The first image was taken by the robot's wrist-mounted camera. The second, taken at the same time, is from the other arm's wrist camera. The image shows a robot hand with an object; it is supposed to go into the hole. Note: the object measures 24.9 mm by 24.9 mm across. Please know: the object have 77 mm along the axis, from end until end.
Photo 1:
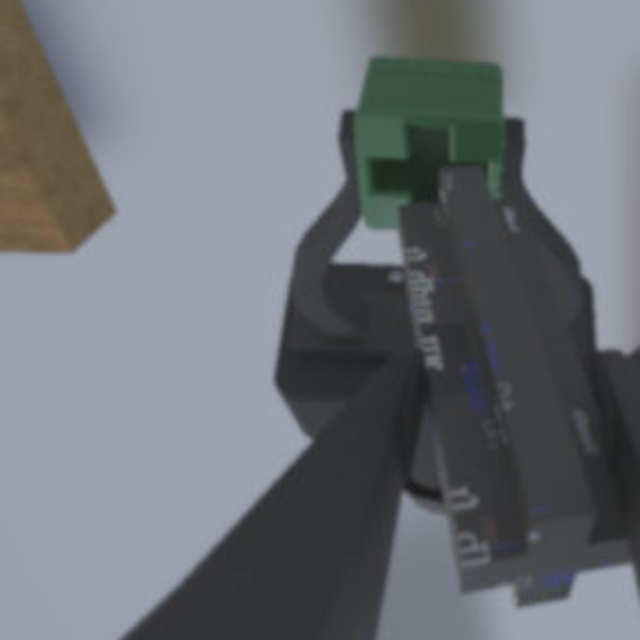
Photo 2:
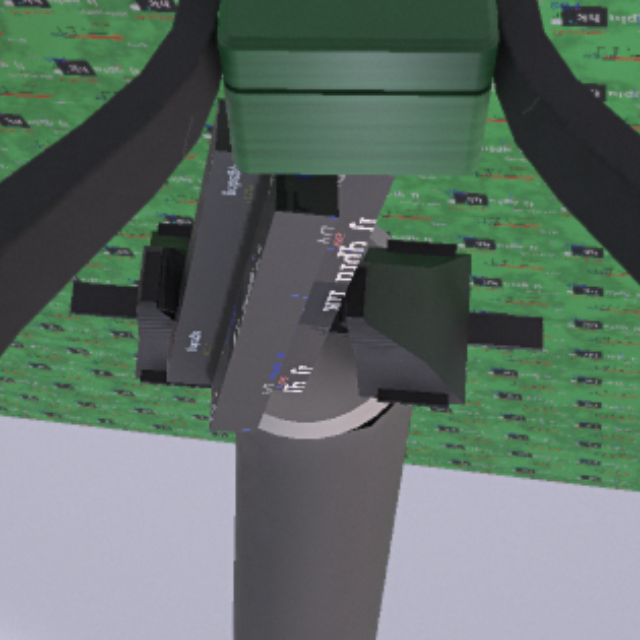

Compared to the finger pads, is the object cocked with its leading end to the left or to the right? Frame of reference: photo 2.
right
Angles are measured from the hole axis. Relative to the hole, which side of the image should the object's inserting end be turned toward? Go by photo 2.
Left
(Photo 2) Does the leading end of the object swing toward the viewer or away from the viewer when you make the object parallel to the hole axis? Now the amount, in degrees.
1° away
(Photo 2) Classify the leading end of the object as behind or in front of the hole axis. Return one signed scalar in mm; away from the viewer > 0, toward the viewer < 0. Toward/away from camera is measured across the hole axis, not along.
-1.1
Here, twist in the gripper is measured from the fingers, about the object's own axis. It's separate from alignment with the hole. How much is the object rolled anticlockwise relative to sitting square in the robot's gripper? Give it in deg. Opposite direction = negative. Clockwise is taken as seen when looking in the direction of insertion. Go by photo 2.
-5
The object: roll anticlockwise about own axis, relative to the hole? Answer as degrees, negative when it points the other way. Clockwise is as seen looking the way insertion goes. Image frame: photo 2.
-1
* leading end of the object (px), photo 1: [458, 217]
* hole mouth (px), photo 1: [429, 179]
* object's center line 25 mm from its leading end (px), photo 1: [481, 301]
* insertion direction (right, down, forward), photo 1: [-0.02, -0.72, 0.70]
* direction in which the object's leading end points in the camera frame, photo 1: [-0.22, -0.70, 0.68]
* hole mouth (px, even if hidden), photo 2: [357, 77]
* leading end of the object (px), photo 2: [308, 134]
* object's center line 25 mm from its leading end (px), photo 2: [279, 225]
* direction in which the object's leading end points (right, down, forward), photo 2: [0.19, -0.62, -0.76]
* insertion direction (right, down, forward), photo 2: [-0.01, -0.64, -0.77]
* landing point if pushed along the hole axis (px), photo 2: [306, 85]
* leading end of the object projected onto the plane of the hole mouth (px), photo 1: [460, 185]
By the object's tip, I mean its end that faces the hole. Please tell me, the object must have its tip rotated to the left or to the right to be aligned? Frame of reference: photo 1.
To the right.
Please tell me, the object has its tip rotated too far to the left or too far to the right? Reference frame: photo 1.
Too far to the left.
